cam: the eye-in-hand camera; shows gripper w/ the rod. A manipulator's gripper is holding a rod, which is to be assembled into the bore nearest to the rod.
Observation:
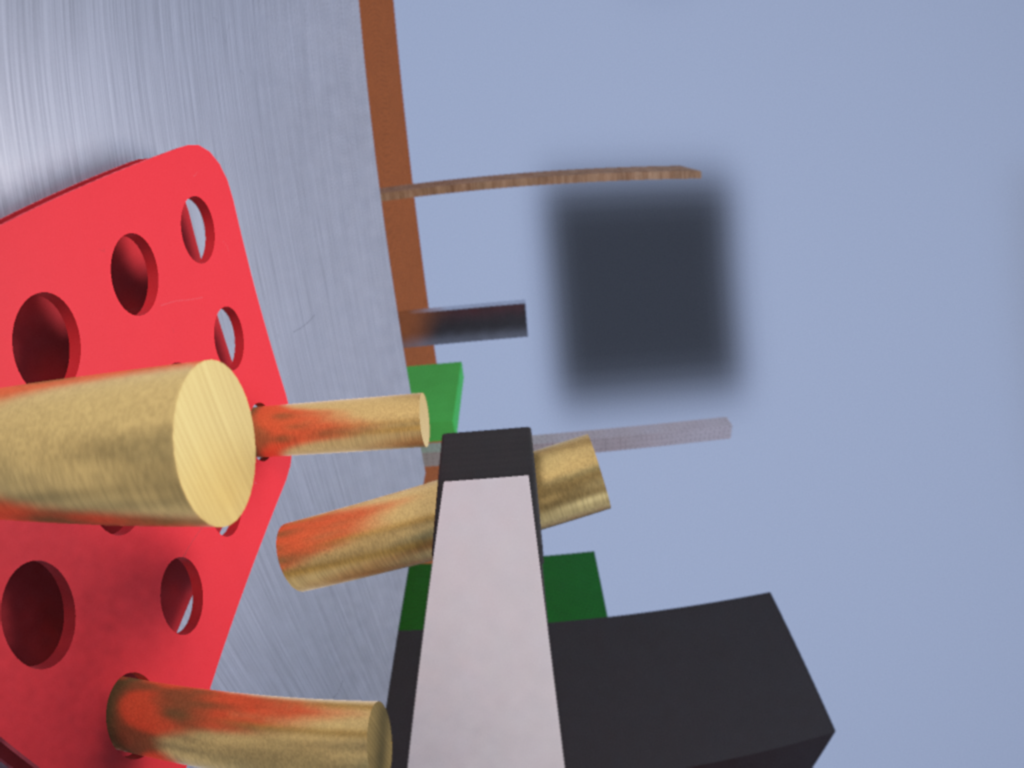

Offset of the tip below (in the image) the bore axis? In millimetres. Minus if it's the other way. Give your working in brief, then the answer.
Tip at (295, 557), bore at (182, 596)
Gap along the axis ≈ 25.5 mm
Pushed straight in, it lands at (190, 556)
Its miss has a component of 40.5 px up in the image
Scale that way ≈ 4.67 px/mm
Offset = 40.5 / 4.67 = 8.7 mm
Answer: -8.7
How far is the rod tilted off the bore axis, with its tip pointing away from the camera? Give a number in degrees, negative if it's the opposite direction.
7
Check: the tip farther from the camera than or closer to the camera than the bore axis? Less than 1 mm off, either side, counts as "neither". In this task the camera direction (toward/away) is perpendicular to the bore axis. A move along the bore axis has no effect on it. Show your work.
Tip at (295, 557), bore at (182, 596)
Gap along the axis ≈ 25.5 mm
Pushed straight in, it lands at (190, 556)
Its miss has a component of 8.7 px farther from the camera
Scale that way ≈ 2.52 px/mm
Offset = 8.7 / 2.52 = 3.5 mm
Answer: farther
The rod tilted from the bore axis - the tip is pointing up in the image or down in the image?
down
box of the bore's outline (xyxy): [160, 557, 203, 635]
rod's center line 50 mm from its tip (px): (535, 491)
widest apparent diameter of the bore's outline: 78 px
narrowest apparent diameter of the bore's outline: 43 px
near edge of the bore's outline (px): (160, 596)
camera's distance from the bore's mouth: 13.0 cm
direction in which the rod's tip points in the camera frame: [-0.95, 0.30, 0.06]
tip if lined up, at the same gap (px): (290, 600)
